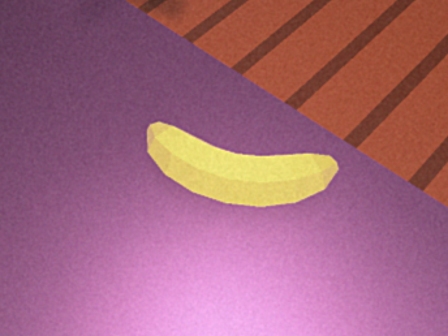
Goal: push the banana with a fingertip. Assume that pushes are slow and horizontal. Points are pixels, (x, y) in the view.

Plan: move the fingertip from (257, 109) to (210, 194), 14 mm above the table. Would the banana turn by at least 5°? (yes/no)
yes
